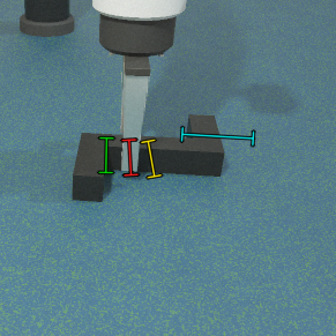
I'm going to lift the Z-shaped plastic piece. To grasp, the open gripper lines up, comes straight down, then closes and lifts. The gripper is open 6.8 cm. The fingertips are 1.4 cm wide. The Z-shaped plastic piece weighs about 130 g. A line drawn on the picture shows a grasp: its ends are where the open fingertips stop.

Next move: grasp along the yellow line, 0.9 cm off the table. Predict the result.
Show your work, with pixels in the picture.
Open fingertips: (154, 176) and (148, 141)
Way in: clear.
The fingers overlap it by 1.5 cm from their tips.
Width at the pads: 2.5 cm
Once gripped, the pads press on it head-on.
Weight: about 130 g
Center of mass: (149, 154), 0.2 cm horizontally from the middle of where it's gripped
The pads can hold that.
Answer: It's held firmly, and lifts cleanly.
